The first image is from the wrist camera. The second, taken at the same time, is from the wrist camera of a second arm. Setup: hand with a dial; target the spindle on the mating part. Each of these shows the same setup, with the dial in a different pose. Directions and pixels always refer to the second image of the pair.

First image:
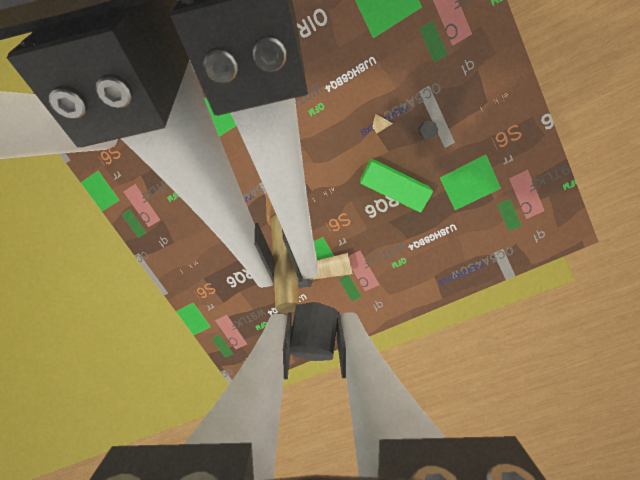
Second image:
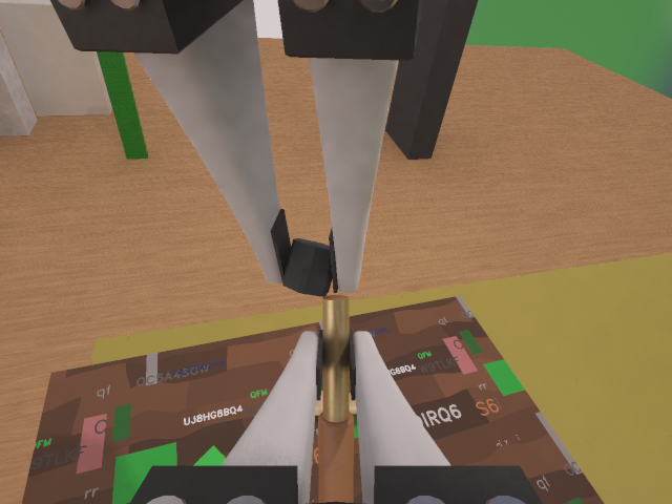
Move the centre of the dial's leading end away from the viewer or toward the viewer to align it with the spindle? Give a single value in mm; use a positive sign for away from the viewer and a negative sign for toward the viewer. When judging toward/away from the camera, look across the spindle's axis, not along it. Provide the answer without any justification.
-2.3
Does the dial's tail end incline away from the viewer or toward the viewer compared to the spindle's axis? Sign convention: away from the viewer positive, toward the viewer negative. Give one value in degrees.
-2
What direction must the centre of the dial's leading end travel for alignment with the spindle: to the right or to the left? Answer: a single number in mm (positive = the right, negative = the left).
8.9
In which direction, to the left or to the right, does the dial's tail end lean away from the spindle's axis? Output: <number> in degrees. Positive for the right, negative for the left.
14

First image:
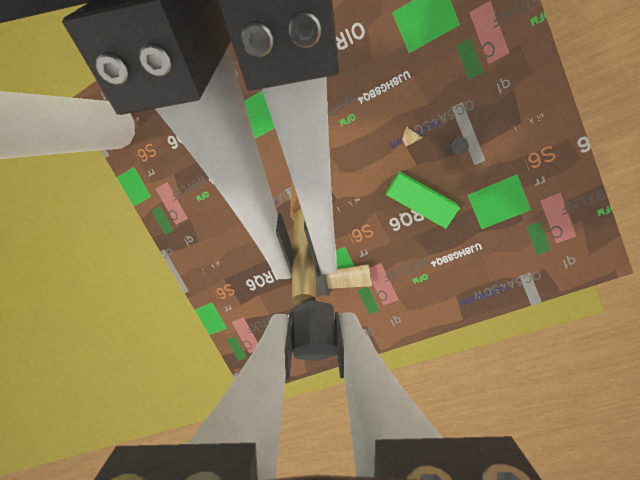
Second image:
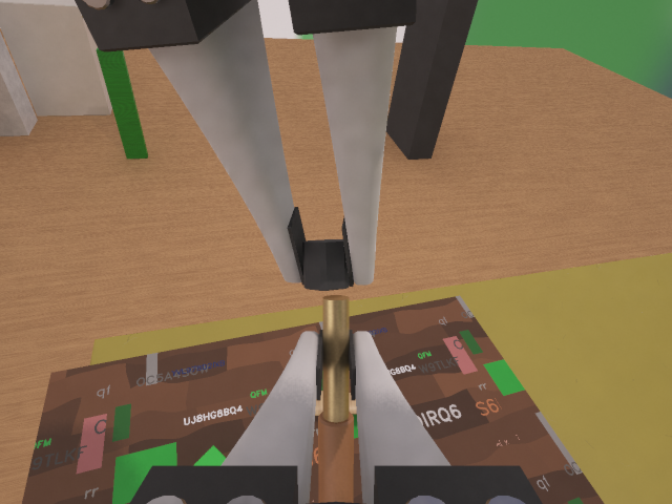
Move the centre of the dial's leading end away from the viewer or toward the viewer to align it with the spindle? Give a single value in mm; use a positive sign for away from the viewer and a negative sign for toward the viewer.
-2.6
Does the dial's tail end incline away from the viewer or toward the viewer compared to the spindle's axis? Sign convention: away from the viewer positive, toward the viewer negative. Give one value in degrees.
0
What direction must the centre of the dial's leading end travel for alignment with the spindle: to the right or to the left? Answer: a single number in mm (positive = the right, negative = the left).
2.4
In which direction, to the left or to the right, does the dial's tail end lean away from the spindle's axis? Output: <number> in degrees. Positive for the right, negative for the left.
-2

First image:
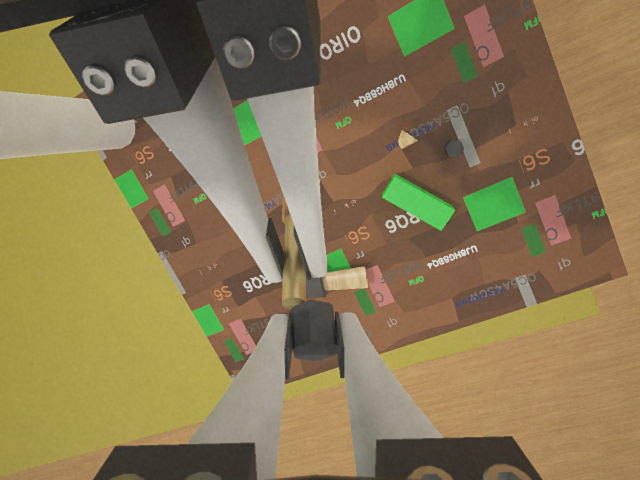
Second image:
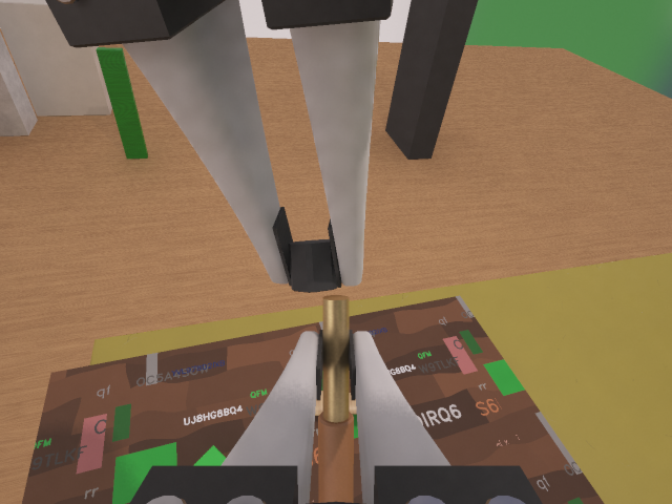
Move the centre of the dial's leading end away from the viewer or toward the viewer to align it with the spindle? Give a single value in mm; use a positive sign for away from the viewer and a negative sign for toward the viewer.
-1.4
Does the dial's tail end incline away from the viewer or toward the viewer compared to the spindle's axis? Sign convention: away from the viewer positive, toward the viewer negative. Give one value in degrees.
0
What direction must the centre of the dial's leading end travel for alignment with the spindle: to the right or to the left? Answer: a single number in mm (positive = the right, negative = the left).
5.9
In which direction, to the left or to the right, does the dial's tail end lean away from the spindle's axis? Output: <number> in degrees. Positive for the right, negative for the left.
-4
